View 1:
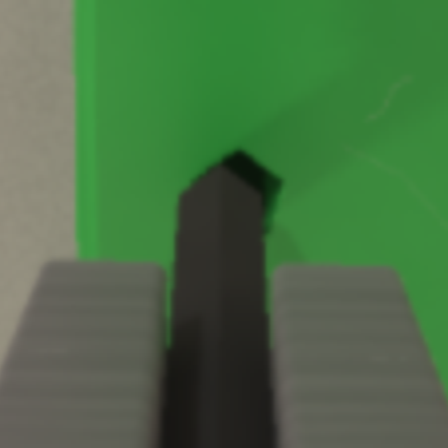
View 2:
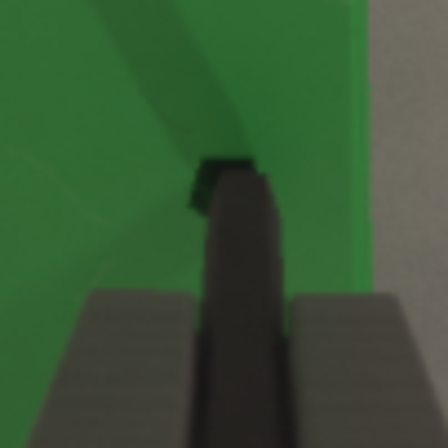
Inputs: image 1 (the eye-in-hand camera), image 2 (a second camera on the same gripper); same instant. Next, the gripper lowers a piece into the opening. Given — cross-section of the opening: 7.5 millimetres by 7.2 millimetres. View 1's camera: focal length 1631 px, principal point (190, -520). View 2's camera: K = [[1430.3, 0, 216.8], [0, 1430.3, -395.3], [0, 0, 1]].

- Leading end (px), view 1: (219, 208)
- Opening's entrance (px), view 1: (238, 198)
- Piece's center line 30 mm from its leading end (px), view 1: (218, 416)
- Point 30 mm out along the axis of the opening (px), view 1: (242, 401)
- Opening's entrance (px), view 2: (227, 192)
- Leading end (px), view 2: (243, 203)
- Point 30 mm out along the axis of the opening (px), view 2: (221, 351)
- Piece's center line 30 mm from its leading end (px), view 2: (242, 372)
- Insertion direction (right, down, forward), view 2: [0.02, 0.03, 1.00]
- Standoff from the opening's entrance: 2.3 mm
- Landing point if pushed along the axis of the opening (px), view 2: (243, 193)
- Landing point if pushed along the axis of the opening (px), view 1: (220, 196)
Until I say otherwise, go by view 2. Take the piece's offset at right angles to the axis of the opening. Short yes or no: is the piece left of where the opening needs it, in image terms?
No
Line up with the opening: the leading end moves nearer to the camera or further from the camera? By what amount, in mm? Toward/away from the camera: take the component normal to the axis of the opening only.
Nearer, 0.1 mm
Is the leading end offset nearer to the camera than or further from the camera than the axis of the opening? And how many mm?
Further, 0.1 mm
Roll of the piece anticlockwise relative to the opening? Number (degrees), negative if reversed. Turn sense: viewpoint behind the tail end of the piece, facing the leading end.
-1
